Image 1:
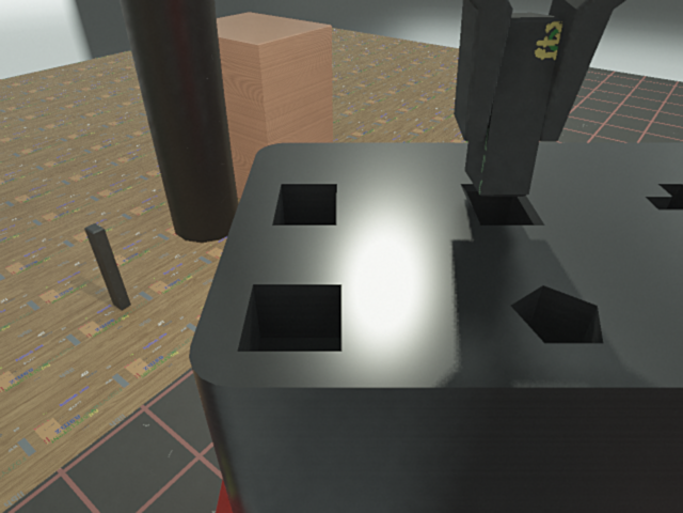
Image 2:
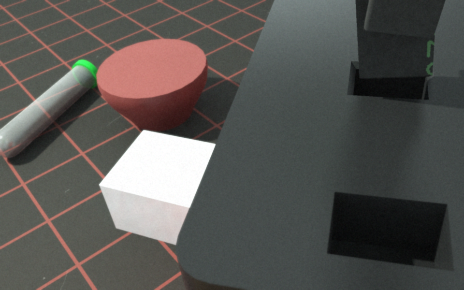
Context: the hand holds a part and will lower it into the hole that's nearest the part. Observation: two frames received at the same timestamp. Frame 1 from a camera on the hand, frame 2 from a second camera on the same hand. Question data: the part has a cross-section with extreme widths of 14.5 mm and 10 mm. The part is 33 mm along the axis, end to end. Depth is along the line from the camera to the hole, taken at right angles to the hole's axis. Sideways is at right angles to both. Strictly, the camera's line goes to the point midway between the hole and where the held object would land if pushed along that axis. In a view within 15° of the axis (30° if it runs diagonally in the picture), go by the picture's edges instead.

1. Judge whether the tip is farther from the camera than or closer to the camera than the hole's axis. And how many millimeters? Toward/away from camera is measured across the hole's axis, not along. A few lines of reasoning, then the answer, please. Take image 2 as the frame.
Image 2: tip at (395, 66), hole at (391, 79)
Image 1: tip at (494, 185), hole at (499, 203)
Let g be the gap along the axis, d the offset away from image 2's camera, and s the offset to the right in image 2
s ≈ 0.5 mm
In image 2 it looks 2.8 mm out along the axis: 0.84 g + 0.55 d = 2.8
In image 1 it looks -1.9 mm across the axis (right is positive): 0.96 d + 0.29 s = -1.9
Solving: g = 4.7 mm, d = -2.1 mm
=> 2.1 mm closer
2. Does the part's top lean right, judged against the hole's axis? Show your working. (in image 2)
Tip at (395, 66)
10 mm back along its center line: (395, 25)
If it were straight, that would be at (401, 24)
The difference has a component of 5.7 px left
At about 5.13 px/mm, that's 5.7 / 5.13 = 1.1 mm
Its top leans asin(1.1 / 10) = 6° that way, so its tip points right
=> no
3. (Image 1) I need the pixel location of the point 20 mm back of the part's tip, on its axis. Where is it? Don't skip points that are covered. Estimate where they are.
(509, 90)
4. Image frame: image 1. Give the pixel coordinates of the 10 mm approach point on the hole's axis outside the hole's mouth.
(508, 162)
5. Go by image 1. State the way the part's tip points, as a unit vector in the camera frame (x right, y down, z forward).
[0.01, 0.87, 0.50]
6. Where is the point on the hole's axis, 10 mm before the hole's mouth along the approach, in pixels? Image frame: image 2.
(396, 40)
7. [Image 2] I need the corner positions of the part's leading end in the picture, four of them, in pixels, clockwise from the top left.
(365, 58), (426, 54), (428, 76), (363, 79)
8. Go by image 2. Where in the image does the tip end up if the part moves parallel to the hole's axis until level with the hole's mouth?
(392, 85)
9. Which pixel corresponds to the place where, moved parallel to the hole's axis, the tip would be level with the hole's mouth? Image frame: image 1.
(490, 203)
